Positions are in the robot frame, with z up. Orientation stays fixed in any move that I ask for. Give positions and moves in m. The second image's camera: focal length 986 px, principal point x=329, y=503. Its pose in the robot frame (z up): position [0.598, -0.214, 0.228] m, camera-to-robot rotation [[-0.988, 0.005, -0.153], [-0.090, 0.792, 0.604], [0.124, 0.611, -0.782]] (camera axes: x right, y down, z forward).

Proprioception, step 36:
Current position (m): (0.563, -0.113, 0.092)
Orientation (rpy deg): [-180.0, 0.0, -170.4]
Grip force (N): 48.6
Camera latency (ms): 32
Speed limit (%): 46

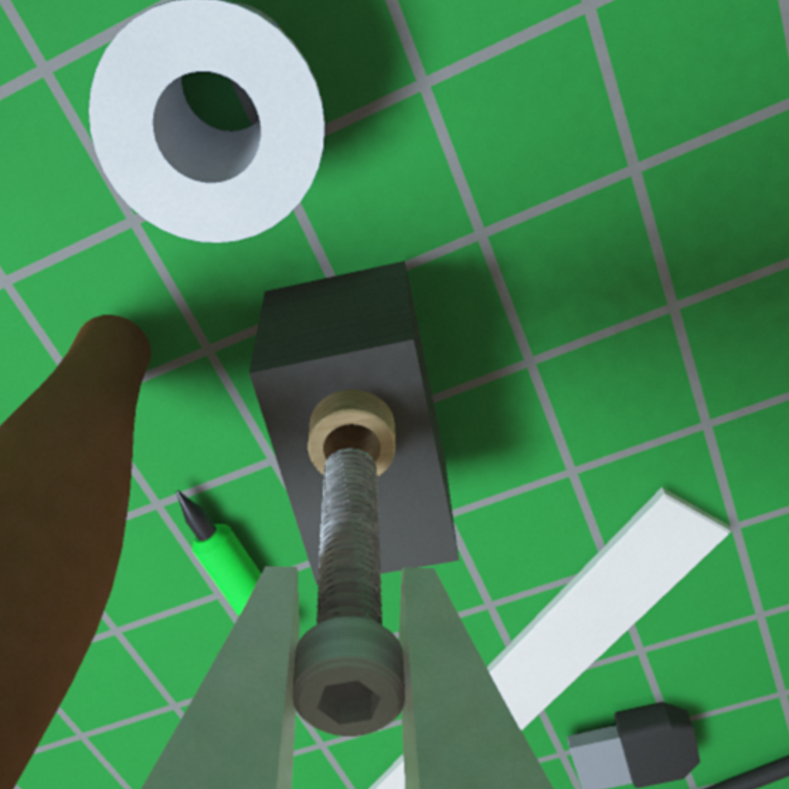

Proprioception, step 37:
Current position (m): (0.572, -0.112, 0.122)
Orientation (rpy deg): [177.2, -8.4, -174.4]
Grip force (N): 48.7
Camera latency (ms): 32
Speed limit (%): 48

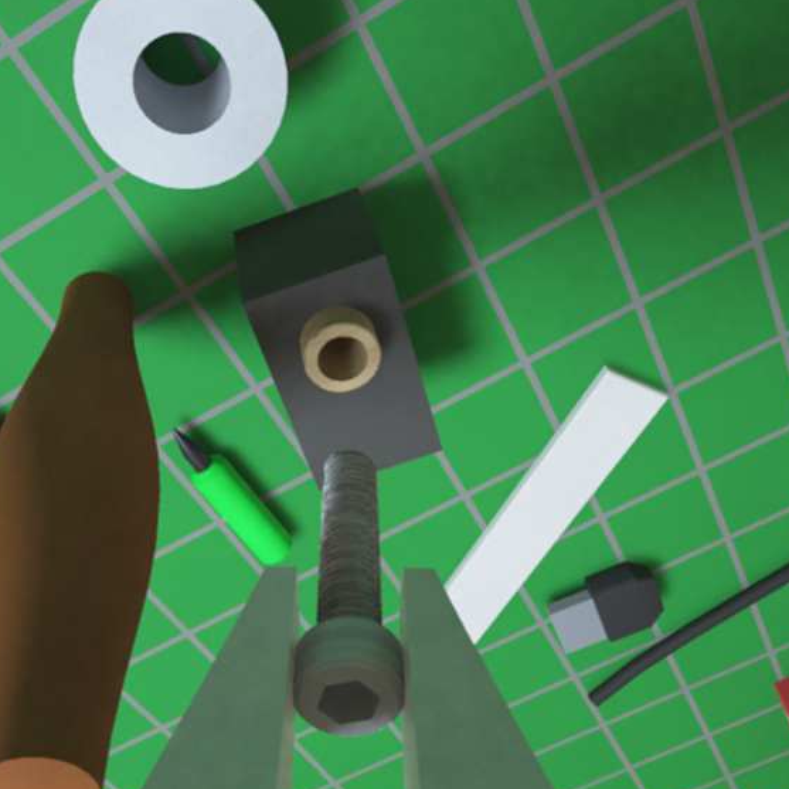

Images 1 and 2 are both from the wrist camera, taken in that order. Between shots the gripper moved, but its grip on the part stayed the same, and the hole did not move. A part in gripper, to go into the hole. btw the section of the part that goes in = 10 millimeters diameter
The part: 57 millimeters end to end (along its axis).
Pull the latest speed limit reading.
48%

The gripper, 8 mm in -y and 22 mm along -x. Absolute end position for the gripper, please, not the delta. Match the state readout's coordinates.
(0.550, -0.120, 0.122)
